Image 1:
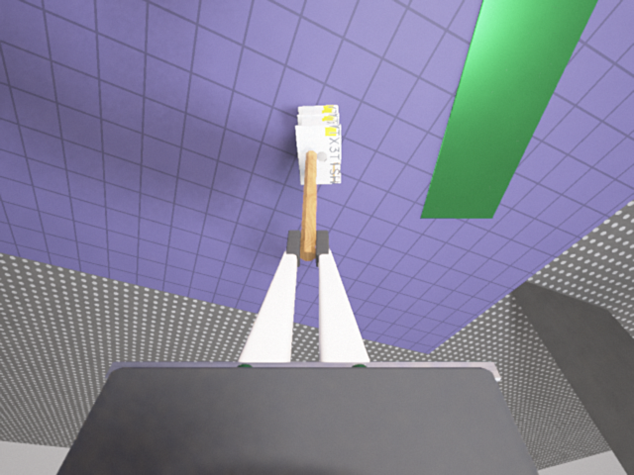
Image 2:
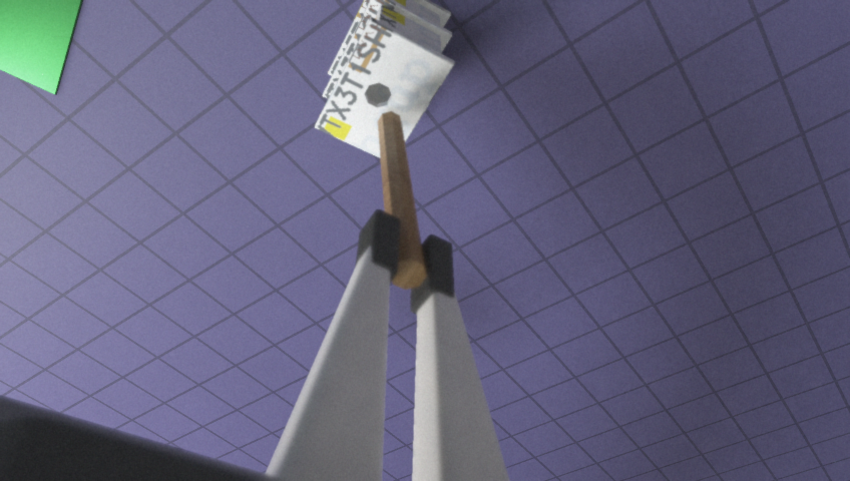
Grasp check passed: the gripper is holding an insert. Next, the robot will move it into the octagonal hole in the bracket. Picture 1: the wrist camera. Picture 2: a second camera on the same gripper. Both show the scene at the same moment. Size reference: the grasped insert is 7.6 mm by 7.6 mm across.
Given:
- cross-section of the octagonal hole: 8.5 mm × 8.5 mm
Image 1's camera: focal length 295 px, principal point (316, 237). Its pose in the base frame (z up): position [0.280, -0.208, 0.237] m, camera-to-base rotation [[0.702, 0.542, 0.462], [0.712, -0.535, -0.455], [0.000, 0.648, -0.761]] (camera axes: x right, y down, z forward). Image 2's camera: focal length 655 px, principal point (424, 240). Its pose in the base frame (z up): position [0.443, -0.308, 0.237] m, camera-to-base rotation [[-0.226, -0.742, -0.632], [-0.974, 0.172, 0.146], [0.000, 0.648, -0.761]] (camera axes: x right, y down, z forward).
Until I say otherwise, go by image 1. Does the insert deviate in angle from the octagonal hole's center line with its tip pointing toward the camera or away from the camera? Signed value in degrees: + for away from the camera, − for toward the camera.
-9
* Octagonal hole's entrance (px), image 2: (378, 95)
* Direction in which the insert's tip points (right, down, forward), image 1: [0.01, -0.76, 0.65]
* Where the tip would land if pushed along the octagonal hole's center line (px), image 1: (311, 151)
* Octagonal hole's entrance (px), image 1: (321, 157)
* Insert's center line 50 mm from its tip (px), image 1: (309, 206)
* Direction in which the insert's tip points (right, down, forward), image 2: [-0.09, -0.54, 0.84]
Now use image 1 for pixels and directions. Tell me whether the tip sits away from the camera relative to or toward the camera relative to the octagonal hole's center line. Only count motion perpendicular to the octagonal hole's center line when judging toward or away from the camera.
Toward
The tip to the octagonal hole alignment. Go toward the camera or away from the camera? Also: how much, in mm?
Away, 4.1 mm
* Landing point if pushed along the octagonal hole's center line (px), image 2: (390, 114)
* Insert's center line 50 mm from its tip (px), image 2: (398, 196)
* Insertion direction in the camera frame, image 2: [0.00, -0.65, 0.76]
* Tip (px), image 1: (311, 155)
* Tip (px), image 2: (389, 122)
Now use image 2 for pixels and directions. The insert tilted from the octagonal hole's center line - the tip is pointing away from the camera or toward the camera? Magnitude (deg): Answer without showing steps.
Away, 8°
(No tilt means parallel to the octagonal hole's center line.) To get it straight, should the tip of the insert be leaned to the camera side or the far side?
Lean it 8° to the camera side.
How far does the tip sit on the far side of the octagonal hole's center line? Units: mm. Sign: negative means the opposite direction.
6.6
